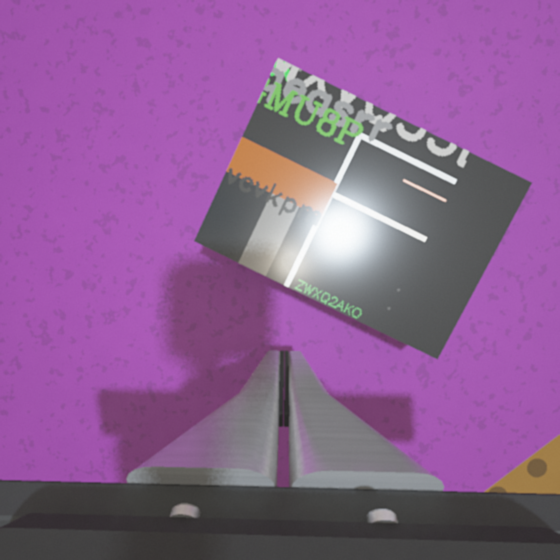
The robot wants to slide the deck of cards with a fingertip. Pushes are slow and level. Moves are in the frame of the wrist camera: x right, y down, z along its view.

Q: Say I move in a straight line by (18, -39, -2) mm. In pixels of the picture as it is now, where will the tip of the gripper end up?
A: (334, 250)

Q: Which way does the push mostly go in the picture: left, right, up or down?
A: up

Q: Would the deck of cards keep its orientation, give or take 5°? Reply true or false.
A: true

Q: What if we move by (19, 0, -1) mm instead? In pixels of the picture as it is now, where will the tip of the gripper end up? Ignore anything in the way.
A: (336, 357)

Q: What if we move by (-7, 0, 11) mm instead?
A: (266, 348)
